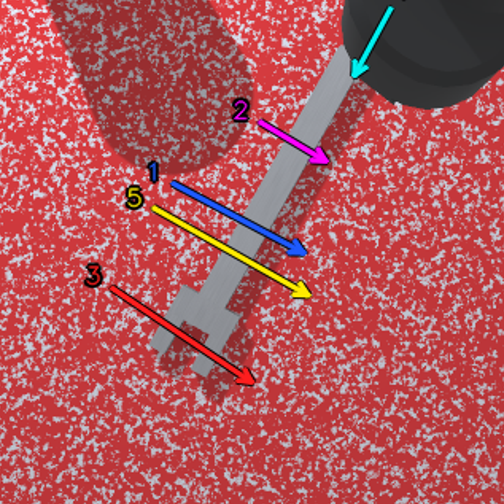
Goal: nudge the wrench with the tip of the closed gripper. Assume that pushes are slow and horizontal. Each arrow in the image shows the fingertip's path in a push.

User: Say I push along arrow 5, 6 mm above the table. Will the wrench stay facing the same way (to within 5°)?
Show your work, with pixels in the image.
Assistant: The push goes from [154, 208] to [308, 295].
In the image, it goes mostly right.
The center of mass is at [258, 219].
The push's line passes below the center of mass.
Pushing right, below the center of mass, turns it counterclockwise.
Answer: No.
